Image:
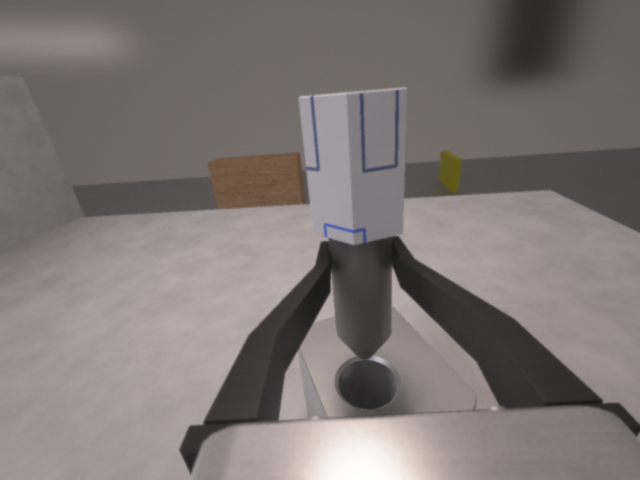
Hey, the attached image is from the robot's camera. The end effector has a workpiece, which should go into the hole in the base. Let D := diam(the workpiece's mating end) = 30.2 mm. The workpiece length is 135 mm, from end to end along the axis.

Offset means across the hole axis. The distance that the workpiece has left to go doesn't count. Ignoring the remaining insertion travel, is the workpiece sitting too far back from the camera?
Yes.

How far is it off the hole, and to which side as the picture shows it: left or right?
1 mm to the left
